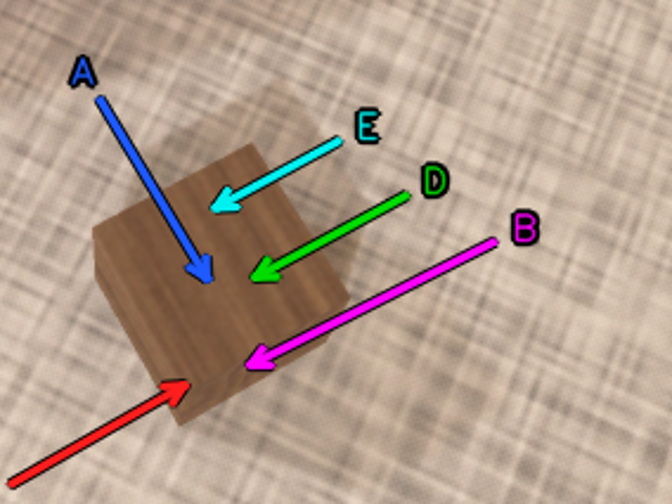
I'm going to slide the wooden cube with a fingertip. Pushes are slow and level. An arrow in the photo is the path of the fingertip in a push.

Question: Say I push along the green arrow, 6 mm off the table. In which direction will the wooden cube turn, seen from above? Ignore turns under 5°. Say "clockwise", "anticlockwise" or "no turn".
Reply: no turn
